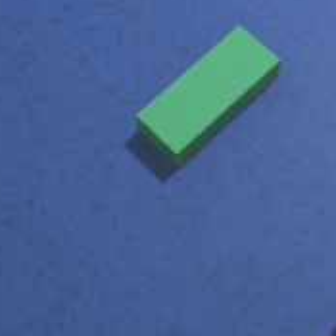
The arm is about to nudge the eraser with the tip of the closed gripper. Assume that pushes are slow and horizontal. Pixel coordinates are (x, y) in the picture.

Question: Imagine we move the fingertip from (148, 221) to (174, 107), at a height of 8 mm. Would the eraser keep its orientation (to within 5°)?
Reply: No
